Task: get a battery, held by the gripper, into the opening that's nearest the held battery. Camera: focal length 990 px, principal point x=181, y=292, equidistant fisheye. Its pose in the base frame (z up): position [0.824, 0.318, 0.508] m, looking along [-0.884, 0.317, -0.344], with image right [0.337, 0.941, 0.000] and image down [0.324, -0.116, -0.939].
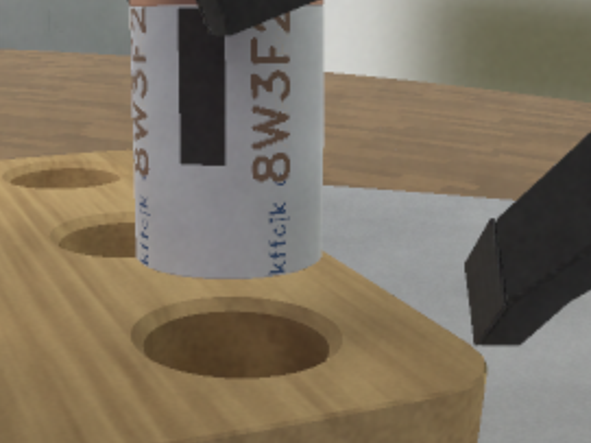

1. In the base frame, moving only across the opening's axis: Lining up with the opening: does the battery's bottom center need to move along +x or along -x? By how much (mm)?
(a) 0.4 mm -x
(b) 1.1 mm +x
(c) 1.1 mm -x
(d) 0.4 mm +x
c
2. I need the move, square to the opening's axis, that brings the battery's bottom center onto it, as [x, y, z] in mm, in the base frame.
[-1.1, 1.9, 0.0]
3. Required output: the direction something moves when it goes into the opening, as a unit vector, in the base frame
[0.00, 0.00, -1.00]
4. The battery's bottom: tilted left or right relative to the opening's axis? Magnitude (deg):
1 degree right
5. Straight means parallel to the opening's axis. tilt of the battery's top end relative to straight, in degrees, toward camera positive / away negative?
-3°
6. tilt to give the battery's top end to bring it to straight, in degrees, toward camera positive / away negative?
+3°
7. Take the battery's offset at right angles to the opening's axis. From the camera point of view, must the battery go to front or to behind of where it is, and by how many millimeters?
To behind, 1.8 mm
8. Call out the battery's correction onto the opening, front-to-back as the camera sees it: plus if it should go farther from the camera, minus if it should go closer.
+1.8 mm
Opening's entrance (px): x=236, y=333
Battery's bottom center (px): x=228, y=256
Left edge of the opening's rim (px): x=143, y=331
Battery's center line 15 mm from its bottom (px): x=228, y=150
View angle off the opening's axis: 68 degrees
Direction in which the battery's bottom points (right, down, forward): [0.02, 0.96, 0.29]
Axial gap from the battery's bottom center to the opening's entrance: 12.5 mm
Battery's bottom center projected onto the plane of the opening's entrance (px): x=227, y=338
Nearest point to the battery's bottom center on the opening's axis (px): x=238, y=252
